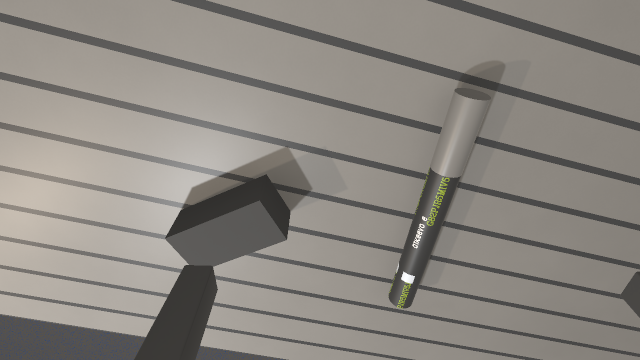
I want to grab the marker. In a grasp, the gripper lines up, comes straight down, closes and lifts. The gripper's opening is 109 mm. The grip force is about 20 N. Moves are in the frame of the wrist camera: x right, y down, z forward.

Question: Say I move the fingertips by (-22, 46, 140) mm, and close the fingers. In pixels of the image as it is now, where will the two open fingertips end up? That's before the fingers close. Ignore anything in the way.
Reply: (244, 290) and (409, 292)

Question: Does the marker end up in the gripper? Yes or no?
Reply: No

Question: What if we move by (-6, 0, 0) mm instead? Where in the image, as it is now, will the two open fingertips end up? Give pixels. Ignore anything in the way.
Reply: (192, 278) and (604, 284)

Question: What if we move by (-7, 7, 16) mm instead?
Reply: (208, 286) and (561, 290)
